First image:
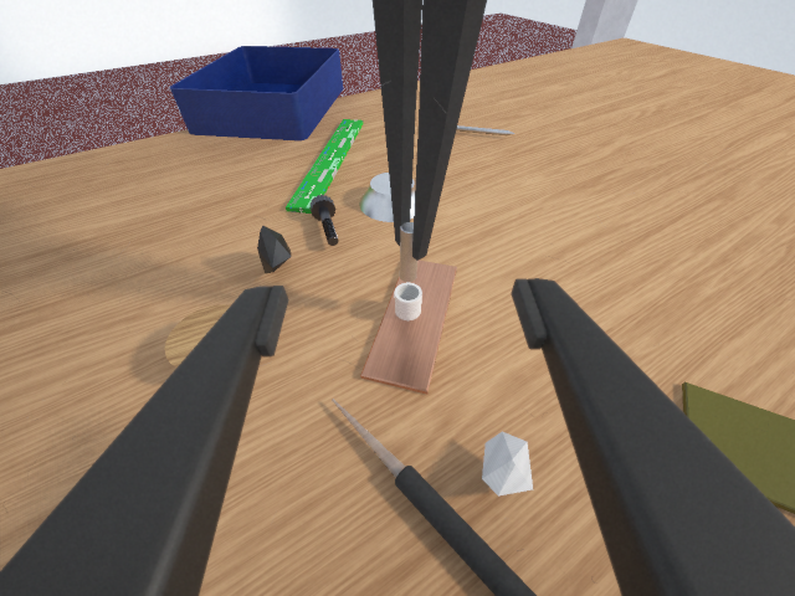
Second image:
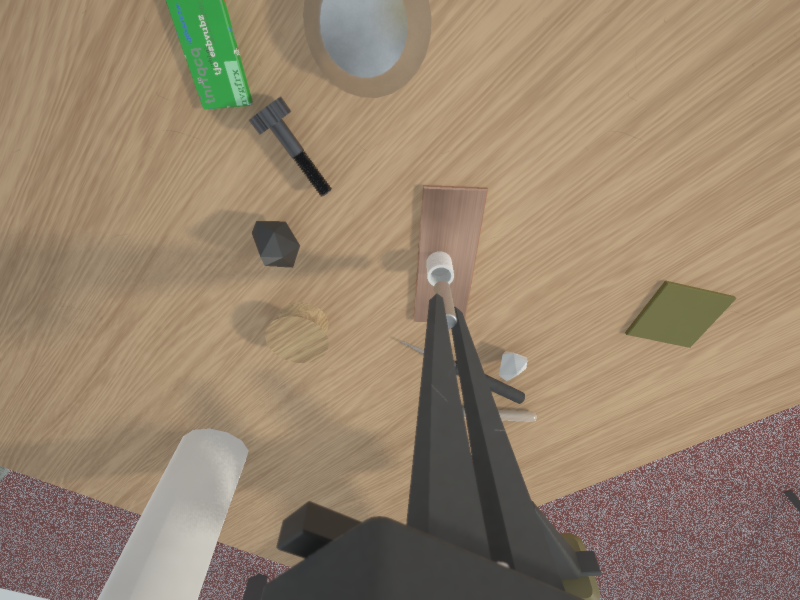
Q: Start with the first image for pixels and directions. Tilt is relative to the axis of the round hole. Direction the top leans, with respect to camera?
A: Away from the camera.
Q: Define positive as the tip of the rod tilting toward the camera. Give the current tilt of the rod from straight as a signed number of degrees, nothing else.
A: 2
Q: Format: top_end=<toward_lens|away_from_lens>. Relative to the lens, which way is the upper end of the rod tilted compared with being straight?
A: top_end=away_from_lens
